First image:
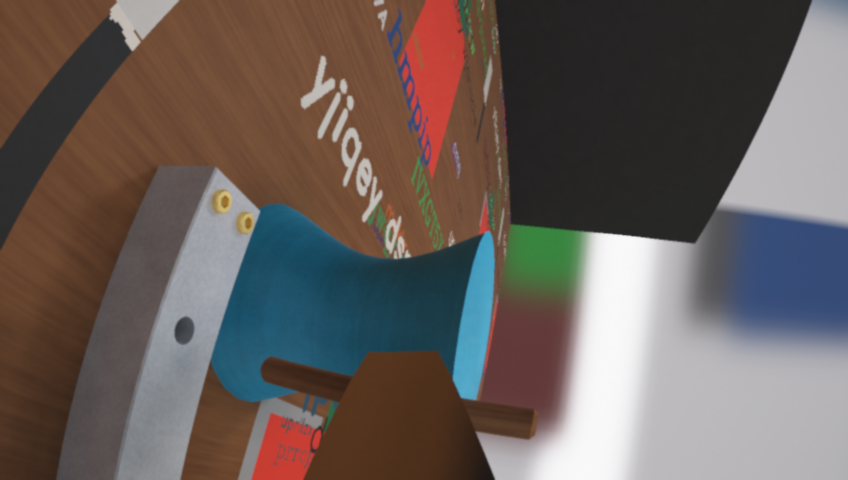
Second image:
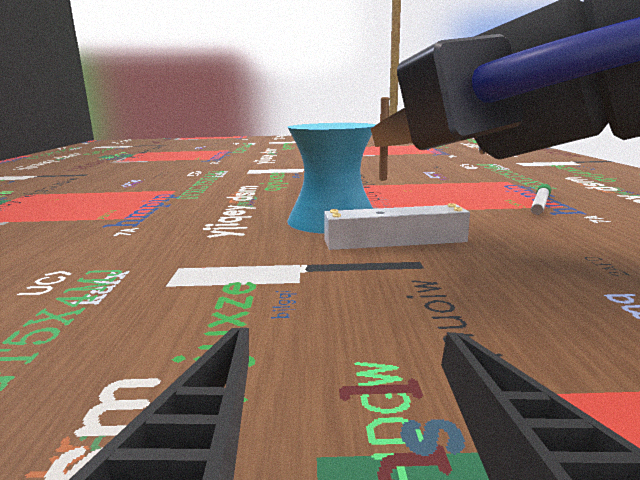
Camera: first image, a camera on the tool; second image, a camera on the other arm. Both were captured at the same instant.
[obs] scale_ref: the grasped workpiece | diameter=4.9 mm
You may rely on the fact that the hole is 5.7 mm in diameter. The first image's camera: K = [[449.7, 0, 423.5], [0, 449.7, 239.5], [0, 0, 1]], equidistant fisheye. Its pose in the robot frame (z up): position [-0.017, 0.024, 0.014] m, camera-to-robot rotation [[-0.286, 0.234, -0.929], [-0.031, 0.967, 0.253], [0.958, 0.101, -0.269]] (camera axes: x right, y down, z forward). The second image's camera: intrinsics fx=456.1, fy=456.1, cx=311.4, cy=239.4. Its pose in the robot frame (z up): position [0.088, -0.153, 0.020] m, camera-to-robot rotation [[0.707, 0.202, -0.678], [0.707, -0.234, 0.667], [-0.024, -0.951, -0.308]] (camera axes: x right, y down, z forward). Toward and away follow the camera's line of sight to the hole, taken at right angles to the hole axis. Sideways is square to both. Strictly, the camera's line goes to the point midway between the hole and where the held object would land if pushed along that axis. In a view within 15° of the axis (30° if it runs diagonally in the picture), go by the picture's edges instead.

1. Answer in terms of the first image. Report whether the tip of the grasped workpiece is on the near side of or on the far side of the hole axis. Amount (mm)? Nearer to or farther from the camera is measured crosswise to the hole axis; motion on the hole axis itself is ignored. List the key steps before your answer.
The first image: tip at (265, 368), hole at (184, 330)
The second image: tip at (382, 180), hole at (380, 212)
Let g be the gap along the axis, d the offset away from the first image's camera, and s the offset downward in the first image
s ≈ 2.4 mm
In the first image it looks 16.0 mm out along the axis: 0.72 g + 0.69 d - 0.01 s = 16.0
In the second image it looks 19.1 mm out along the axis: 0.97 g + 0.24 d + 0.08 s = 19.1
Solving: g = 18.5 mm, d = 3.9 mm
Answer: 3.9 mm to the far side
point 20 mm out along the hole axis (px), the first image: (264, 354)
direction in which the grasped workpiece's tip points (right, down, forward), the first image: [-0.96, -0.10, 0.27]
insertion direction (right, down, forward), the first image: [-0.96, -0.10, 0.27]
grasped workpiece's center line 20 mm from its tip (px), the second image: (383, 146)
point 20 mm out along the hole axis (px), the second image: (380, 179)
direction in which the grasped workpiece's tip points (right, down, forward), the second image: [0.02, 0.95, 0.31]
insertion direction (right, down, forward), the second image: [0.02, 0.95, 0.31]
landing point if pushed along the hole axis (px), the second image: (382, 211)
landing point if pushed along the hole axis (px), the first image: (192, 345)
